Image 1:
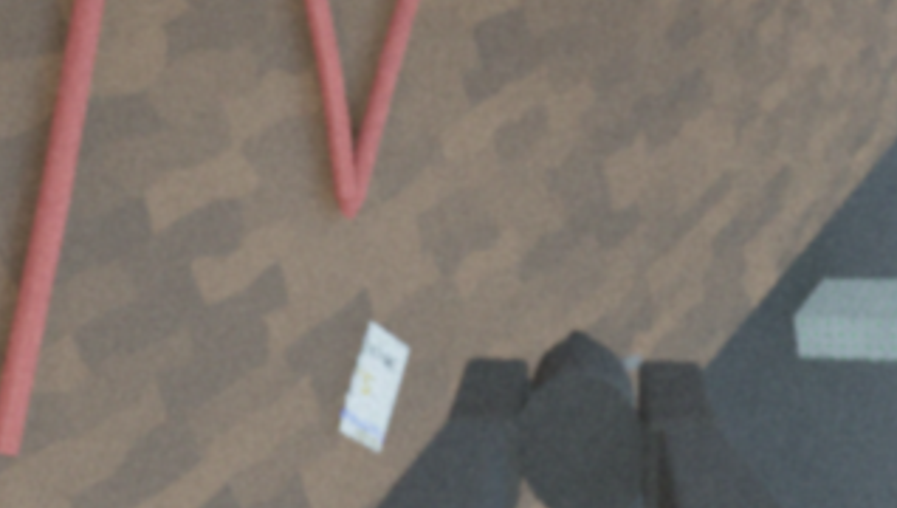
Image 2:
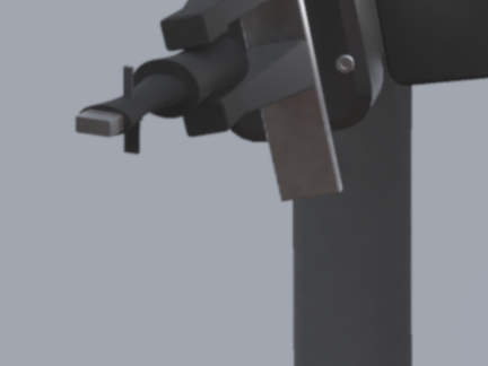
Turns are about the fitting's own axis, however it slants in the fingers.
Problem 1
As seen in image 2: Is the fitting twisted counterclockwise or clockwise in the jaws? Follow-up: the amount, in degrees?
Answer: 16 degrees clockwise
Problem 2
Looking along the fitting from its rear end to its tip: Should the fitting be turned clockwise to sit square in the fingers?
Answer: Yes
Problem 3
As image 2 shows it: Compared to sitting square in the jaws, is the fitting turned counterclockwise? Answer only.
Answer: No
